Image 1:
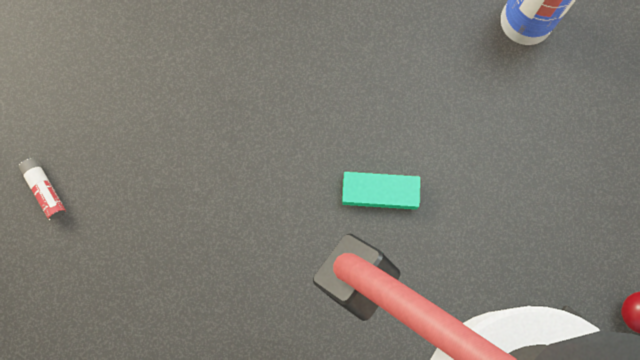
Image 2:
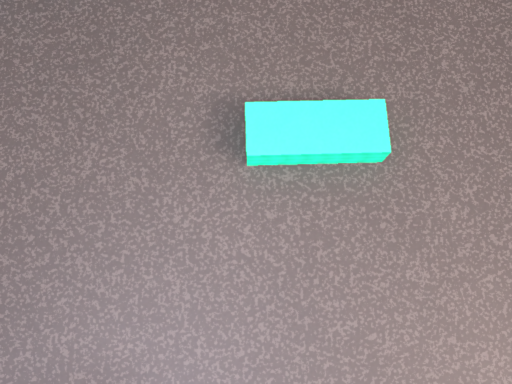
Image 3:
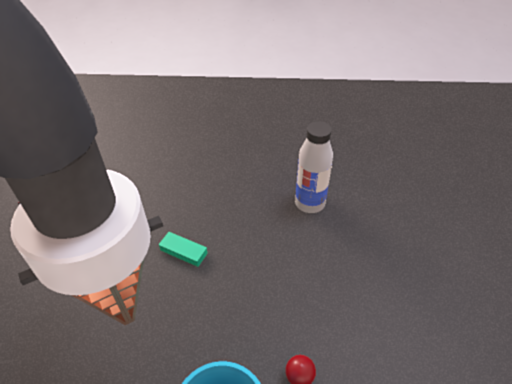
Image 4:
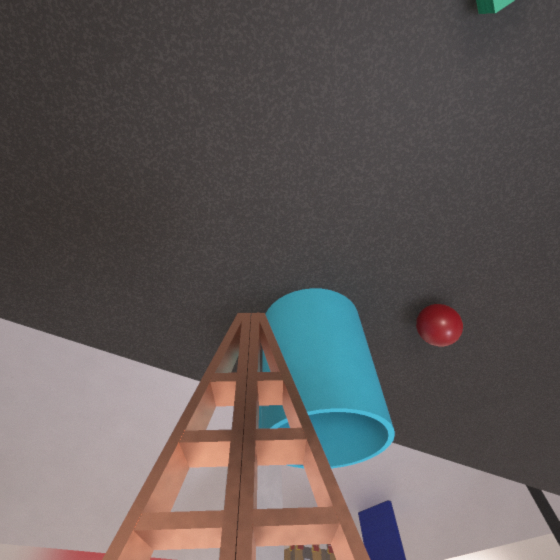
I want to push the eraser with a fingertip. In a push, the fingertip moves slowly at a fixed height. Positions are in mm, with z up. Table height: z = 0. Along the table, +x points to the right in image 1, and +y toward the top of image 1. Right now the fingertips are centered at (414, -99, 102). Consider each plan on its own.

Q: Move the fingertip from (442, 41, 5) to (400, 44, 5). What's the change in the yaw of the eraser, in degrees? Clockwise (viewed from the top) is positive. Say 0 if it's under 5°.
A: 0

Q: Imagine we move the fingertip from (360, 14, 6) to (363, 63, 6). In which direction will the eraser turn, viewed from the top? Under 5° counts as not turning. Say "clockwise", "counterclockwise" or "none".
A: clockwise

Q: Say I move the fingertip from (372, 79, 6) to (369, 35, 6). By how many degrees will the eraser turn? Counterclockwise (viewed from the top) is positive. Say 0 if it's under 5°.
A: 47

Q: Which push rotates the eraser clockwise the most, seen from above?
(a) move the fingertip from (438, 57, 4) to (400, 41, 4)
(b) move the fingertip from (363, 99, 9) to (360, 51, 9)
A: (a)

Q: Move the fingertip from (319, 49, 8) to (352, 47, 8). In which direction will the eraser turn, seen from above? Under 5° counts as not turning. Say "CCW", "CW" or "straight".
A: straight

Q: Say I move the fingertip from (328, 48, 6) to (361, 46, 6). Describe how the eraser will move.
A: It slides along with almost no turn.

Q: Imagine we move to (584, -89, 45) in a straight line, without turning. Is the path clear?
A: No.

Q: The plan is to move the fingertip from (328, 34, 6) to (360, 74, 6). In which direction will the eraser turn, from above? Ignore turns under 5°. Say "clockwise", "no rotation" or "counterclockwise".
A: clockwise

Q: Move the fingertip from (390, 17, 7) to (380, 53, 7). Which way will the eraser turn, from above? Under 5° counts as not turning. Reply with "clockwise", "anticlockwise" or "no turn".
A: anticlockwise

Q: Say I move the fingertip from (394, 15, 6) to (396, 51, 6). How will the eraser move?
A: It slides, and turns counterclockwise by about 40° (seen from above).

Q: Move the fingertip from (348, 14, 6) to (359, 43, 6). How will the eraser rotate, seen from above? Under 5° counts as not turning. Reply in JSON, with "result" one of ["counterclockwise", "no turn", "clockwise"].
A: {"result": "clockwise"}

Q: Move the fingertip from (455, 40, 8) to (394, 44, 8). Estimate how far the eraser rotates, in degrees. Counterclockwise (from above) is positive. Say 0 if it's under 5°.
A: 0

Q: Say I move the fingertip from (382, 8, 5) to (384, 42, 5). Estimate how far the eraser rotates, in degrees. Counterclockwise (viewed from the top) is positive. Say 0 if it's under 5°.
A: 26
